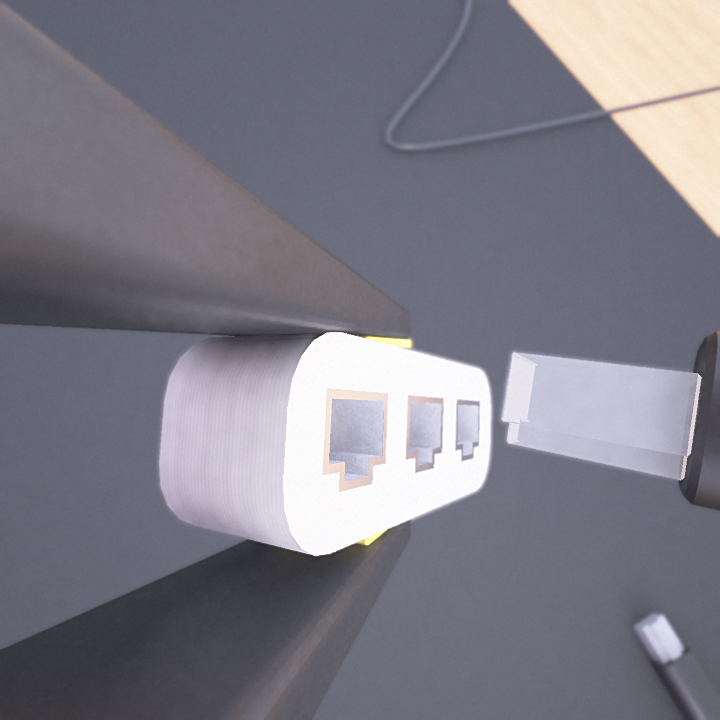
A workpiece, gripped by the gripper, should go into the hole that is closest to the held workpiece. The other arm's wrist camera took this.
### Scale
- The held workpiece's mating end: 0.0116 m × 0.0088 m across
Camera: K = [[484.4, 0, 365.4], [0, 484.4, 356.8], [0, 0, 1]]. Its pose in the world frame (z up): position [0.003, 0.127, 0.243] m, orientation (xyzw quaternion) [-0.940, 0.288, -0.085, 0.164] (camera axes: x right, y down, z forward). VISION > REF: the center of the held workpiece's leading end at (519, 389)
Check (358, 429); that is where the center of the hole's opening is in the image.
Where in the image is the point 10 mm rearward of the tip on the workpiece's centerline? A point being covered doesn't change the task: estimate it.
(627, 406)

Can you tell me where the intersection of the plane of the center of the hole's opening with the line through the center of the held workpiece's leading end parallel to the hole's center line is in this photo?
(368, 386)

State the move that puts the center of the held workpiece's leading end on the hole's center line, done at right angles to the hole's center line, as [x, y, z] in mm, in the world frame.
[-4.1, -3.8, 0.1]

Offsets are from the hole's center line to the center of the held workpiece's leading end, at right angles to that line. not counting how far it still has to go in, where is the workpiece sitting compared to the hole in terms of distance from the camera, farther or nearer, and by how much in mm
farther, 1.8 mm

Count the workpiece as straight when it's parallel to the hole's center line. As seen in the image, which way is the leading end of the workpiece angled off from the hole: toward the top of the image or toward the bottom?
top

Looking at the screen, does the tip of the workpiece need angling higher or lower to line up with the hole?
Lower

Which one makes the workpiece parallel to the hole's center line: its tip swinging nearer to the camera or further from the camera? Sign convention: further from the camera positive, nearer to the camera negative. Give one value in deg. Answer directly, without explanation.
0

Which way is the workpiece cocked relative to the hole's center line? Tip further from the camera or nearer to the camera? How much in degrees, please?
0°

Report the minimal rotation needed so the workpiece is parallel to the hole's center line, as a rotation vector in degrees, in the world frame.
[-4, 1, 6]
